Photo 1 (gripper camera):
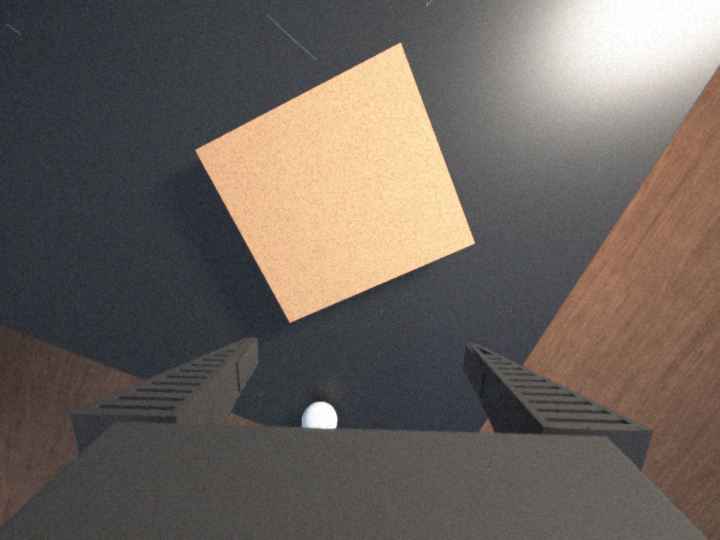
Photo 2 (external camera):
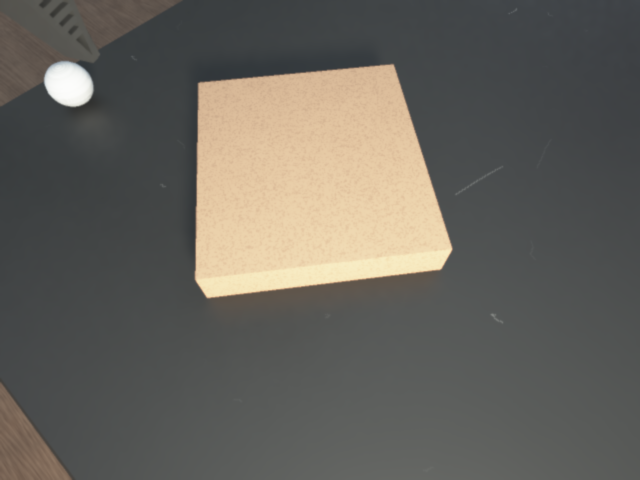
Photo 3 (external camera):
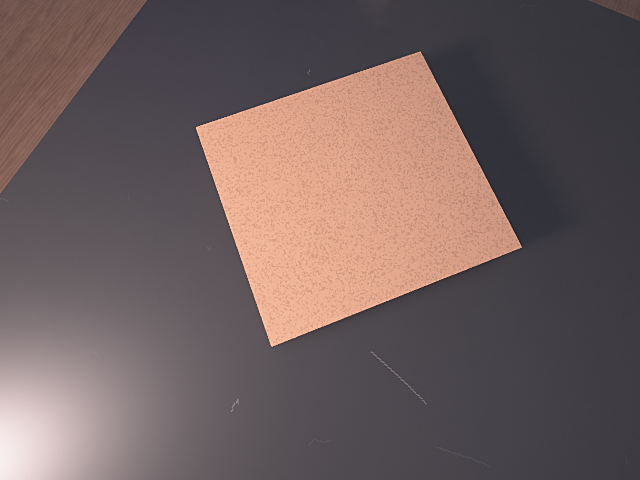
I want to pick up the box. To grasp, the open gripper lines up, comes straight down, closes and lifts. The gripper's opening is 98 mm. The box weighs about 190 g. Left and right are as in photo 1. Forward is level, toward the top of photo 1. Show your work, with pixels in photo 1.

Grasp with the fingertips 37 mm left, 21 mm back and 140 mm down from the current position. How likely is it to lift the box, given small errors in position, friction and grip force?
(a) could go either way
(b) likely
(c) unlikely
Open fingertips: [270, 296] and [375, 298]
Their height above the table: 5 mm
Way in: clear.
The fingers overlap it by 24 mm from their tips.
They meet a corner or a slope.
That's too steep for friction to hold.
Answer: c
